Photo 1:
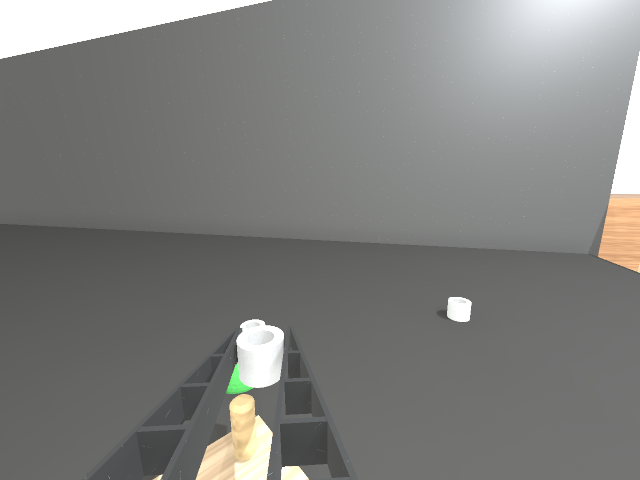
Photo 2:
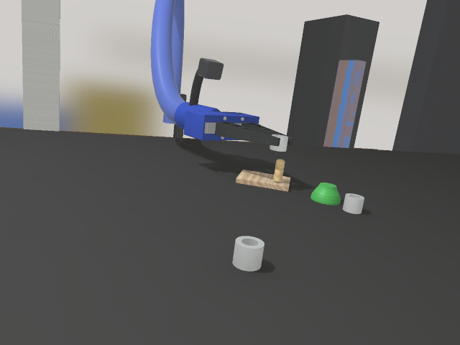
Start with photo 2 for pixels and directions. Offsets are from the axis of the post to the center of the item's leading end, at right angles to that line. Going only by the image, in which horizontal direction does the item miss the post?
Leftward

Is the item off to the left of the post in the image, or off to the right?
It's off to the left.

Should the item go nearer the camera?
No

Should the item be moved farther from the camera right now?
Yes
